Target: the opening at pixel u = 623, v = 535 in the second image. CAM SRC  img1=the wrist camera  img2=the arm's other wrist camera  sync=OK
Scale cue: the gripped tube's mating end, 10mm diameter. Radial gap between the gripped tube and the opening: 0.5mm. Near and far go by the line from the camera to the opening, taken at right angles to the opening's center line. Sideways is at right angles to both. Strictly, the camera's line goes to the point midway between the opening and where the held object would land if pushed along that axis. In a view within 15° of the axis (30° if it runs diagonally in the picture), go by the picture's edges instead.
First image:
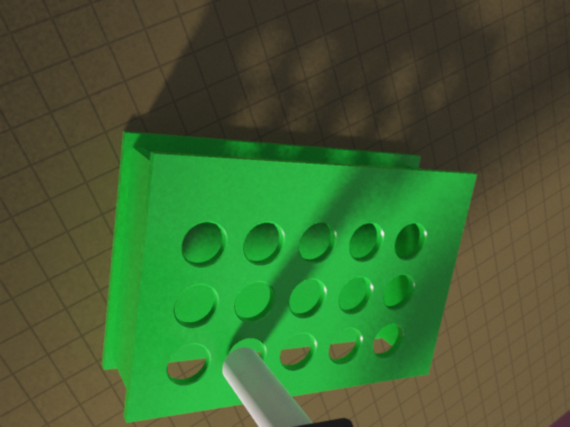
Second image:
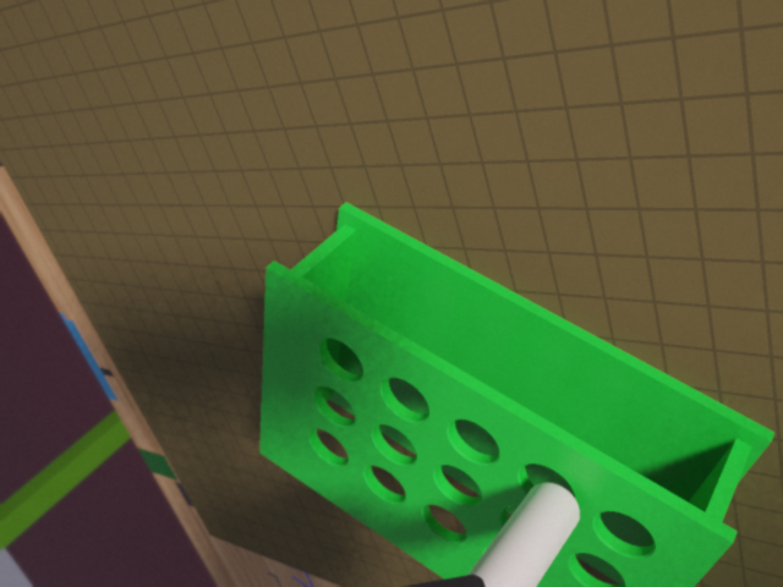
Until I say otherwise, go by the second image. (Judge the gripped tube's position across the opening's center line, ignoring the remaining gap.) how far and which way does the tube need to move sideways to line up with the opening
12.8 mm right

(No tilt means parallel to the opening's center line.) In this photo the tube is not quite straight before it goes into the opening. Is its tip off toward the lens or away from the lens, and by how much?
Away from the lens, 6.1°

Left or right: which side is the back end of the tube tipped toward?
Left

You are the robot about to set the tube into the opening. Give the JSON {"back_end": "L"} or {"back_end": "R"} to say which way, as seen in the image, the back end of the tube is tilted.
{"back_end": "L"}
